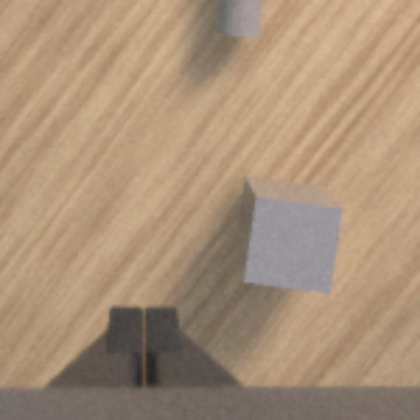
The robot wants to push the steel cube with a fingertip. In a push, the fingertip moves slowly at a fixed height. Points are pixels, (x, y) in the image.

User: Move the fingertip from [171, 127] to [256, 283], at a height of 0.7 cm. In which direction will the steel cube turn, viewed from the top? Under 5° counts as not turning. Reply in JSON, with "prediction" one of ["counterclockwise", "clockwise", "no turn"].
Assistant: {"prediction": "counterclockwise"}
